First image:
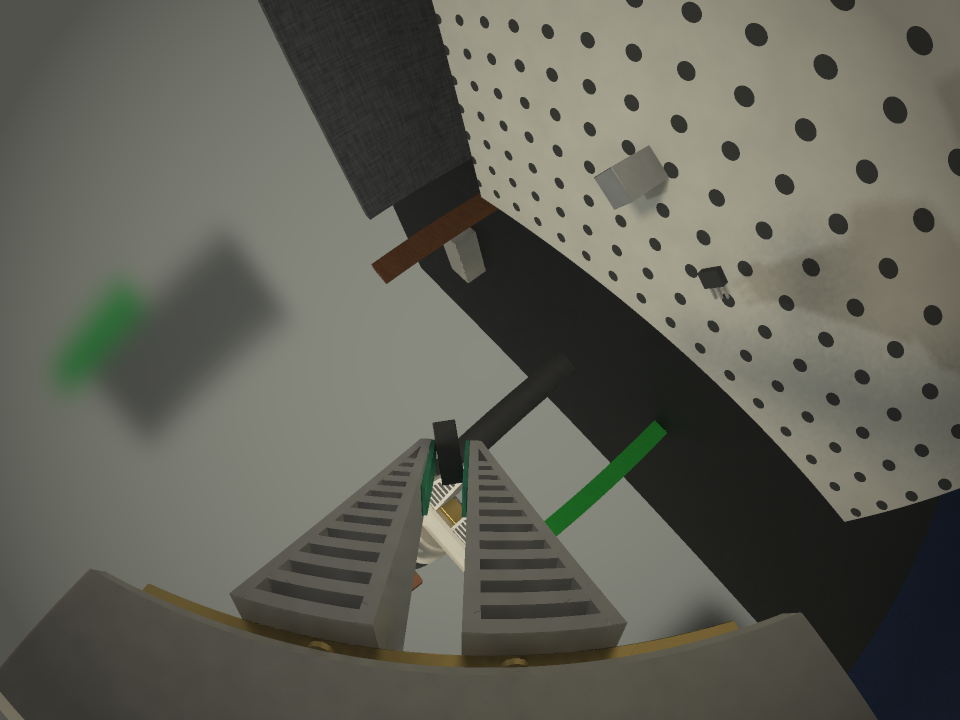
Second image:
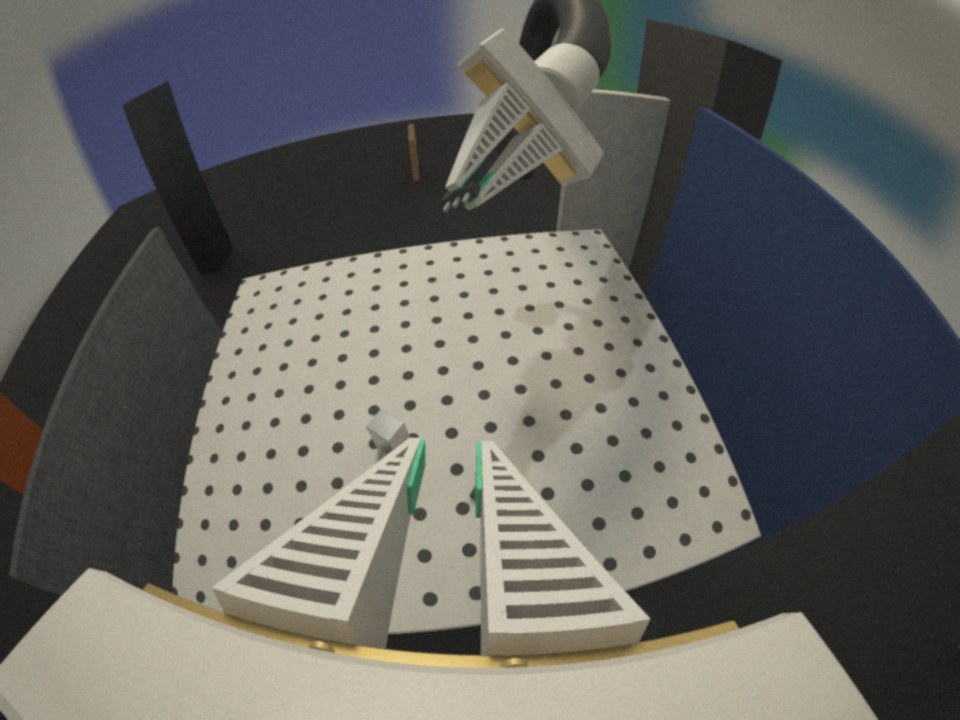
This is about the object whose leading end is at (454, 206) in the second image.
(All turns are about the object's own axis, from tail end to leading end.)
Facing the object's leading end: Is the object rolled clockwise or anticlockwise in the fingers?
Clockwise
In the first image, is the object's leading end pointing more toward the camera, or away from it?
Away
